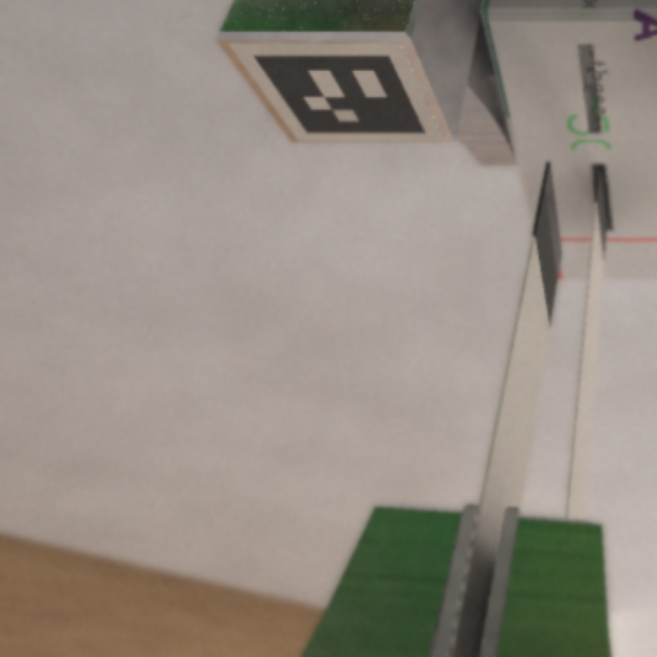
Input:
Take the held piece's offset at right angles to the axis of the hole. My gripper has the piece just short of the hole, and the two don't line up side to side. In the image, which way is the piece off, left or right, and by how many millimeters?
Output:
Left, 2 mm
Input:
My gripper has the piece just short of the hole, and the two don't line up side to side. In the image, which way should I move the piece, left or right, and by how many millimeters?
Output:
Right, 2 mm
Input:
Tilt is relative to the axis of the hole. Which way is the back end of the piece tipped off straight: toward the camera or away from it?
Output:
The back end is tipped toward the camera.
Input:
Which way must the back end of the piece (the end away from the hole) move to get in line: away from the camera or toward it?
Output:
Away from the camera
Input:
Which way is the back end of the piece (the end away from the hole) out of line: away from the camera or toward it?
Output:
Toward it
